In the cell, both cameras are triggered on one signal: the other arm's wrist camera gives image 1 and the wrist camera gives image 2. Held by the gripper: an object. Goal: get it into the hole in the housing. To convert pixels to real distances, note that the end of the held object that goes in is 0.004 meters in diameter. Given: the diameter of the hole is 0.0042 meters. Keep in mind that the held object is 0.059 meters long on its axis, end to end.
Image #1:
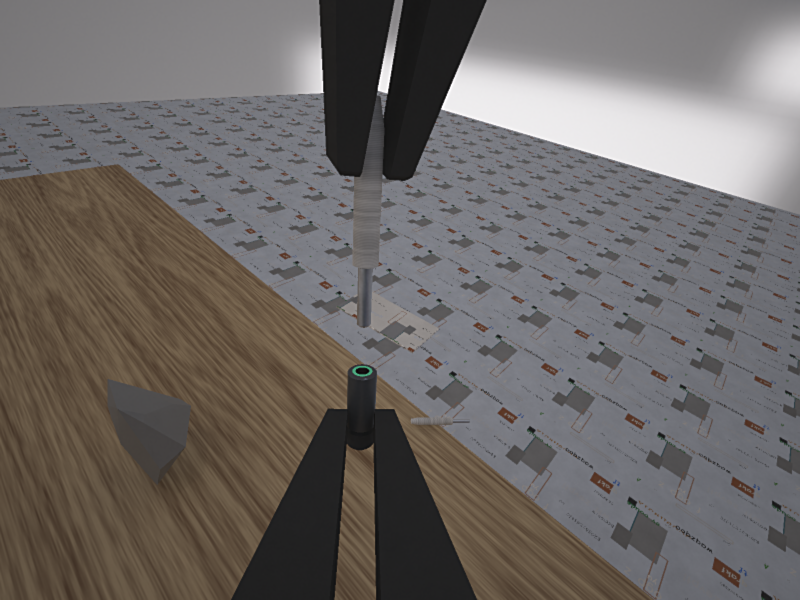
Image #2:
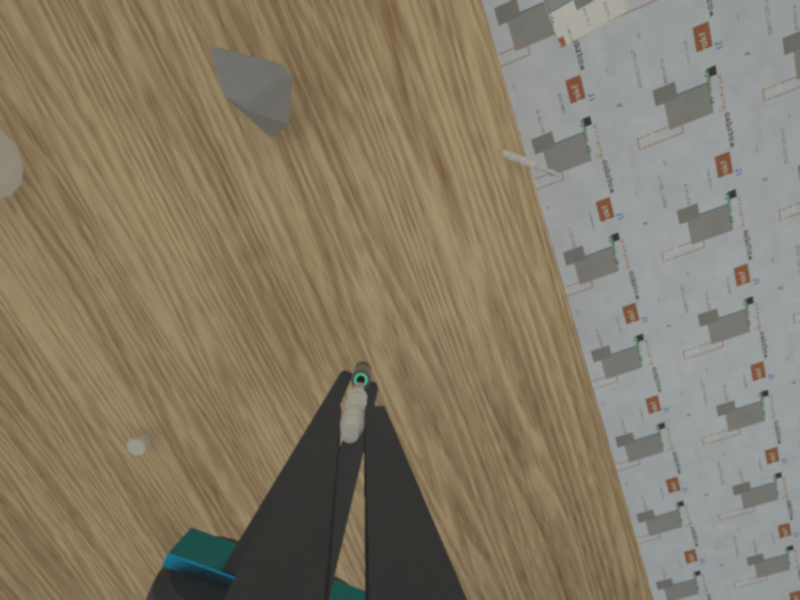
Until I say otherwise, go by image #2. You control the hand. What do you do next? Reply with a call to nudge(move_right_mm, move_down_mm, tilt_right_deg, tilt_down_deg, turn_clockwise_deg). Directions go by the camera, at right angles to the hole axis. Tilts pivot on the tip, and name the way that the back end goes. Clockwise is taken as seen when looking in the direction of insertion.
nudge(0.0, 0.1, 0, 0, 0)

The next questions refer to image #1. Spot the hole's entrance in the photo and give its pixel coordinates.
(362, 371)

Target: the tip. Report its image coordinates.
(363, 325)

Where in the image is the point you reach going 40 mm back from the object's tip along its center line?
(368, 179)

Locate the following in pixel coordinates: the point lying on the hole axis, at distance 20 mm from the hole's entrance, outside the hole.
(364, 309)

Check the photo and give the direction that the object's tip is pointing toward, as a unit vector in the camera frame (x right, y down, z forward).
[-0.06, 0.93, 0.36]

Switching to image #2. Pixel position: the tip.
(359, 386)

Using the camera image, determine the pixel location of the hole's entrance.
(360, 379)

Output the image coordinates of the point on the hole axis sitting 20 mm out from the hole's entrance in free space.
(358, 389)

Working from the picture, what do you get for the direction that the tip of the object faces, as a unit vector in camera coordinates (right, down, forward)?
[-0.06, 0.00, 1.00]

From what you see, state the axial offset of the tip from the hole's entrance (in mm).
15 mm

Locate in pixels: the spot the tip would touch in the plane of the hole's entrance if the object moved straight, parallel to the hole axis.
(360, 379)

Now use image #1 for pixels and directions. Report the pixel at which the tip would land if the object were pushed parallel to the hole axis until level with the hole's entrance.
(362, 370)

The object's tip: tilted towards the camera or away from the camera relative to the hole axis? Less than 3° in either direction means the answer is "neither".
neither
